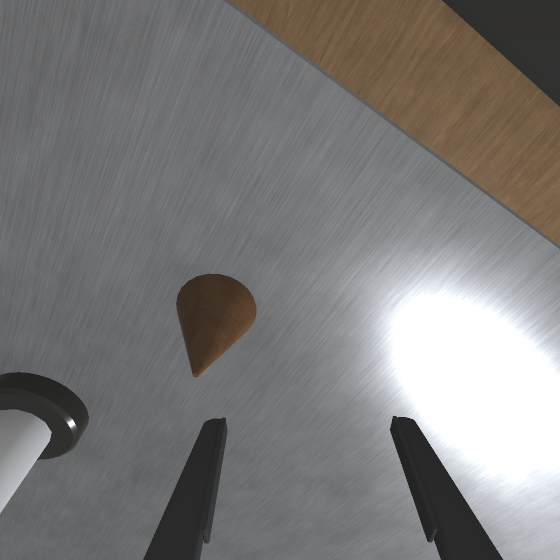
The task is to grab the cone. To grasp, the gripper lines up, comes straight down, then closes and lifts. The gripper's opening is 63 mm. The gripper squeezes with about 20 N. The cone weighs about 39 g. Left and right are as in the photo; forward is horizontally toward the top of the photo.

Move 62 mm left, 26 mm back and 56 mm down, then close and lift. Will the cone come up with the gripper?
Yes

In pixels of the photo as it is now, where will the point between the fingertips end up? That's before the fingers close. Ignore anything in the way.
[192, 369]
